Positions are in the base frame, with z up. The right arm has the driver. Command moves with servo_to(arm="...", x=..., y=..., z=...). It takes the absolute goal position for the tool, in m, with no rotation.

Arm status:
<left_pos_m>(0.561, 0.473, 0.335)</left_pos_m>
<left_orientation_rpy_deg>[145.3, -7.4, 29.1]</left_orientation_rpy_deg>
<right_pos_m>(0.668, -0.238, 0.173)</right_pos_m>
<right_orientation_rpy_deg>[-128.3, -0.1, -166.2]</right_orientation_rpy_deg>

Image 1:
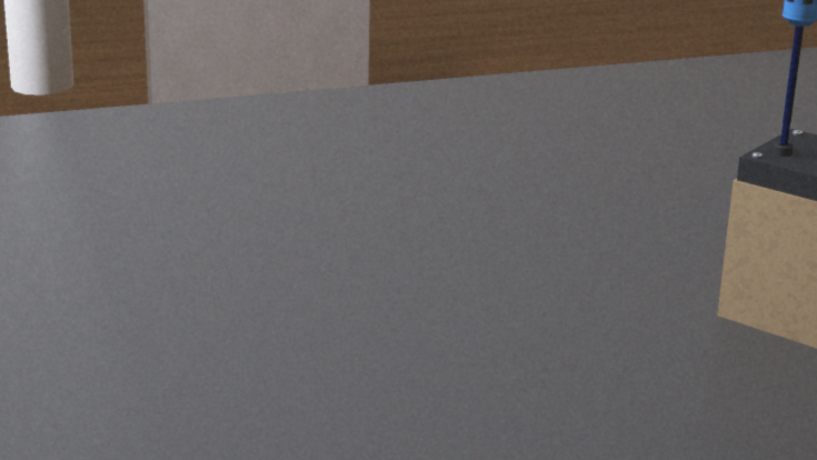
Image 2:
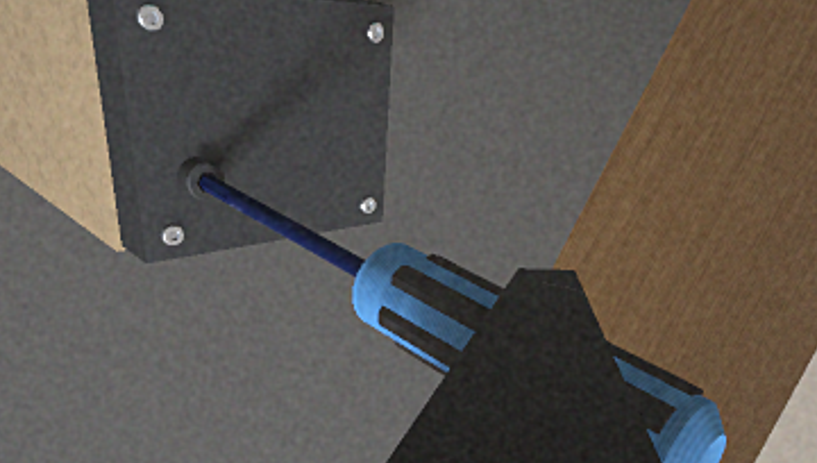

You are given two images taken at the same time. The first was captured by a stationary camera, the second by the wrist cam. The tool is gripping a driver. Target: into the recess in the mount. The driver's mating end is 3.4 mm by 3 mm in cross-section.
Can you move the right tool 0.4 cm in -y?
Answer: servo_to(arm="right", x=0.668, y=-0.242, z=0.173)
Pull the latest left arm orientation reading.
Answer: [145.3, -7.4, 29.1]
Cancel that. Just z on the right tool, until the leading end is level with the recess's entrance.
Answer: servo_to(arm="right", x=0.668, y=-0.238, z=0.173)
